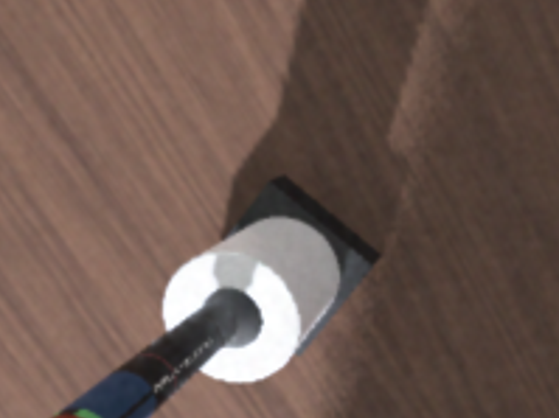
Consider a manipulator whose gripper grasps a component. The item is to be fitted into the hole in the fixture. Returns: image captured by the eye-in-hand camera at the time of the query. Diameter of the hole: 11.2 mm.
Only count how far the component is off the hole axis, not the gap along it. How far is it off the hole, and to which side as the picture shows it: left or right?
1 mm to the left
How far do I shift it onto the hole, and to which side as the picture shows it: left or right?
1 mm to the right
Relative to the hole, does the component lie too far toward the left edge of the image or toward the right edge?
It lies too far toward the left edge.
